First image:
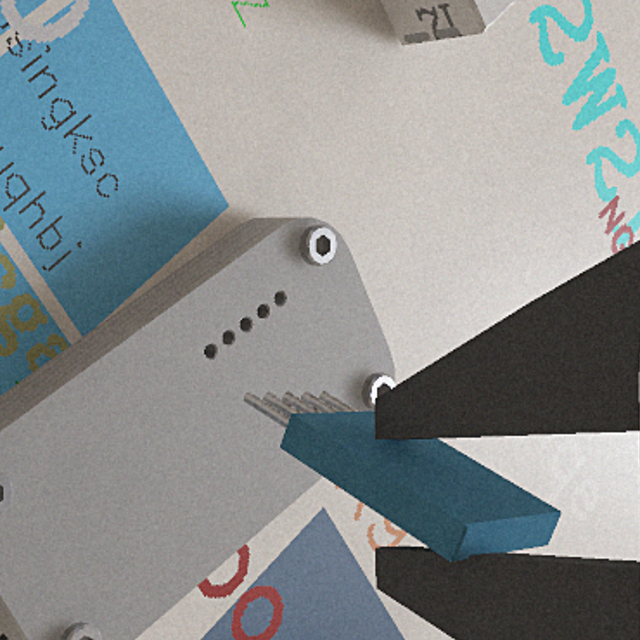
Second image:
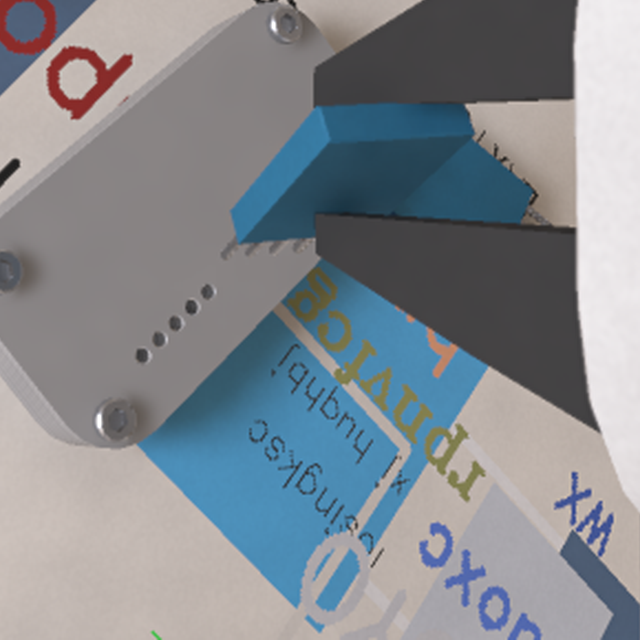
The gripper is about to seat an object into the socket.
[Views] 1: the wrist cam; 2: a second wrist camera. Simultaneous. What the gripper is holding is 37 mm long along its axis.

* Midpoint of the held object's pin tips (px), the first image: [286, 396]
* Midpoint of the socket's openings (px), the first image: [246, 324]
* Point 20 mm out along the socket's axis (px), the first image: [339, 335]
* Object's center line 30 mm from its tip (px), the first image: [463, 507]
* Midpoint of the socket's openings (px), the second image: [176, 323]
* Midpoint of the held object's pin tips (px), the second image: [273, 250]
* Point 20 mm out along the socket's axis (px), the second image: [250, 316]
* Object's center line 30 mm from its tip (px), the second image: [371, 147]
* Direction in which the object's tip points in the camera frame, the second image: [-0.29, 0.48, 0.83]
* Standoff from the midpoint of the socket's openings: 17.7 mm
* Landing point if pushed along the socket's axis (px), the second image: [207, 261]
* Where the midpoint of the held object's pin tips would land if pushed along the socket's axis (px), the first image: [206, 382]
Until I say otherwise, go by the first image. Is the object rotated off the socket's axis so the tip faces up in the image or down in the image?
Up
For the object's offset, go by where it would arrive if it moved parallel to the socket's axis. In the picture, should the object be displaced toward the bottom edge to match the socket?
No
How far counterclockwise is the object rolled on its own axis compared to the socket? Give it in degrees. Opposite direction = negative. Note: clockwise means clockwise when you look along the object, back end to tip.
-35
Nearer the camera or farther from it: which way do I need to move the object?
Farther from it.
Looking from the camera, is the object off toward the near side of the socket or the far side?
Near side
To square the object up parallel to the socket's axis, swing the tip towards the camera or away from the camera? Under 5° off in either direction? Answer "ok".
Away
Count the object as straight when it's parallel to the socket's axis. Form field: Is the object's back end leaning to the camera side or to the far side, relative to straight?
The back end leans 9° to the far side.
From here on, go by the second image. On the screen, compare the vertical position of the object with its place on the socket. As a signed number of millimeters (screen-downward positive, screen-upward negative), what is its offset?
-8.1 mm
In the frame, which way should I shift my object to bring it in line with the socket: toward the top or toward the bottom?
bottom
